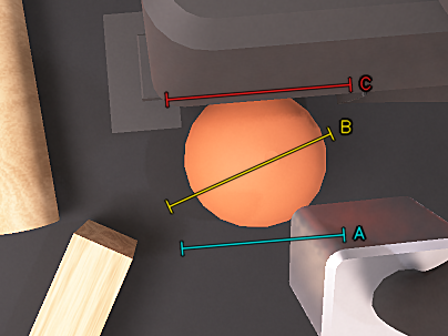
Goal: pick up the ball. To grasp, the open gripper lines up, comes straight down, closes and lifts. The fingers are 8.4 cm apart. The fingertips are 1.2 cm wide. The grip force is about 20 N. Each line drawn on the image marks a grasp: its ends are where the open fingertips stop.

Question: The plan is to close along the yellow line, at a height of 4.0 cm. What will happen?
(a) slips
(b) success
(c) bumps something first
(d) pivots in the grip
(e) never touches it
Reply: b
